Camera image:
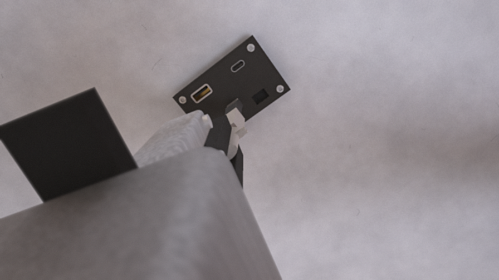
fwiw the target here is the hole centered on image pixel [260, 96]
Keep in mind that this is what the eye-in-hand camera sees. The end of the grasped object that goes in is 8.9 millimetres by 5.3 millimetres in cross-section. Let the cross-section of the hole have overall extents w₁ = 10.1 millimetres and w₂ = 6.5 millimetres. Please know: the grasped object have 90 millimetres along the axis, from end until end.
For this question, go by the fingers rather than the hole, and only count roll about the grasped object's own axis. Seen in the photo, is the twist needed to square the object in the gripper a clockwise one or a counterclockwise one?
It's a clockwise twist.
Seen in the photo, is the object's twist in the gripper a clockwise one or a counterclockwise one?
It's a counterclockwise twist.
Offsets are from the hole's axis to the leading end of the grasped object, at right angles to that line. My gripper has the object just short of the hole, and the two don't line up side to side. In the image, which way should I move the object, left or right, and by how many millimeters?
Right, 17.7 mm
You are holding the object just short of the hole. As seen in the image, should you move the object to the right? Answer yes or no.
Yes
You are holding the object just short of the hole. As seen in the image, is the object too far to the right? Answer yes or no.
No
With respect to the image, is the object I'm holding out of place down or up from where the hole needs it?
down
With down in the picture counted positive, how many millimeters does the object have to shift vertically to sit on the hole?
-5.7 mm
